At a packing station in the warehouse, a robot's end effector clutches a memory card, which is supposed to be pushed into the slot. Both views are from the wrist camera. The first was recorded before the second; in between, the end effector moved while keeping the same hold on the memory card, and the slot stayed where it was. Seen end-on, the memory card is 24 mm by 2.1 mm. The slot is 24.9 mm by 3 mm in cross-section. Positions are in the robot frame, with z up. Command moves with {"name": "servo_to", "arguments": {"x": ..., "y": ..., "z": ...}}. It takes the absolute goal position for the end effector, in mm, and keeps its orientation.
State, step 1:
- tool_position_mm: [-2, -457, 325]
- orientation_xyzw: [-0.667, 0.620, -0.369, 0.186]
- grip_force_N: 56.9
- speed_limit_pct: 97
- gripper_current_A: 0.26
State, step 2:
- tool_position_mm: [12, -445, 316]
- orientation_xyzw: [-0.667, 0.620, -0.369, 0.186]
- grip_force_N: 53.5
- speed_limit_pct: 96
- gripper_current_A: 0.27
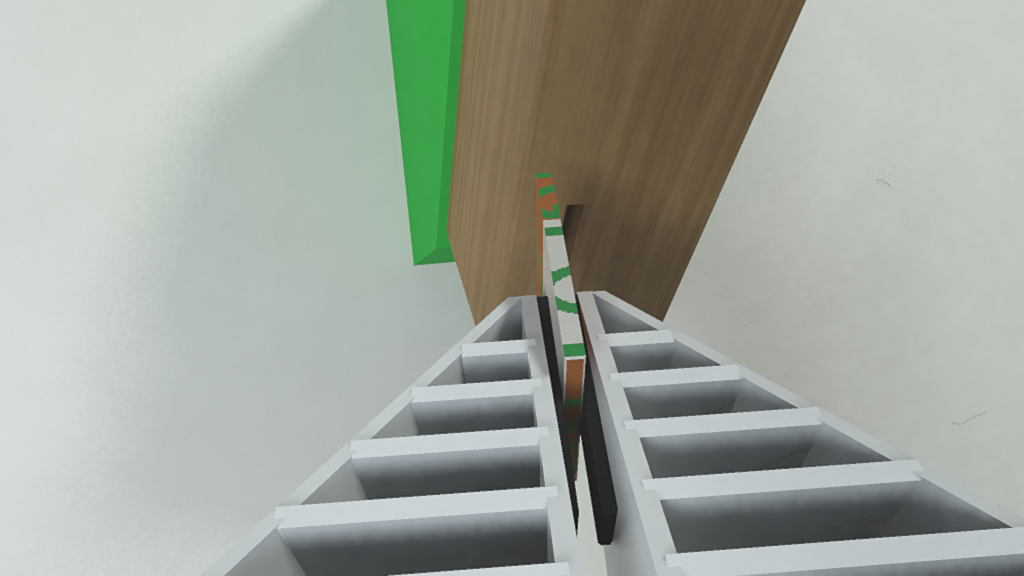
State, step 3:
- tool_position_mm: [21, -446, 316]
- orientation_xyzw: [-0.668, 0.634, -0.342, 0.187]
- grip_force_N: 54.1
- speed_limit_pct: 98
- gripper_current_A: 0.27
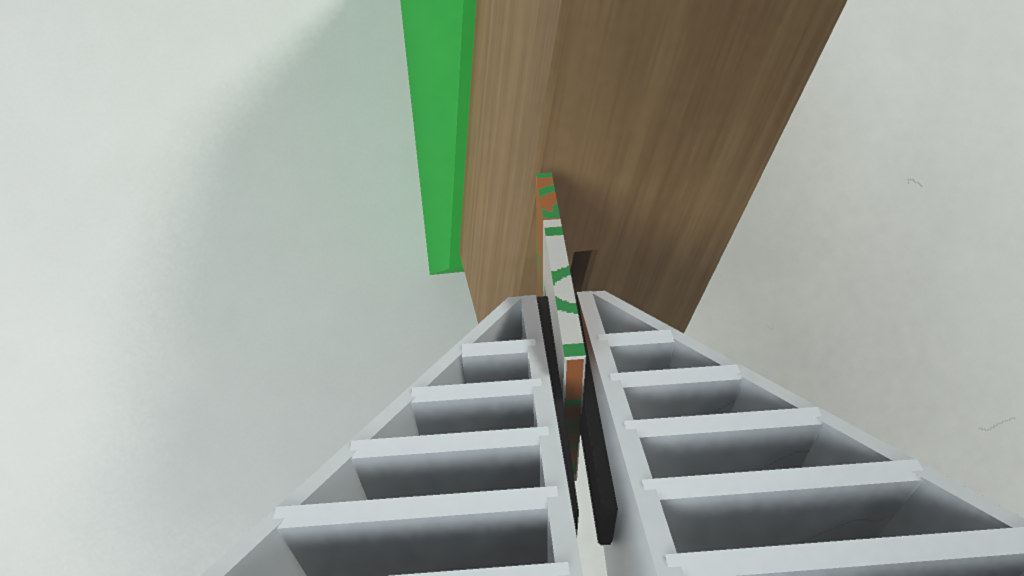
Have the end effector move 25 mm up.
{"name": "servo_to", "arguments": {"x": 21, "y": -446, "z": 341}}
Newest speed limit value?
98%
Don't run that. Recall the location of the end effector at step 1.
[-2, -457, 325]
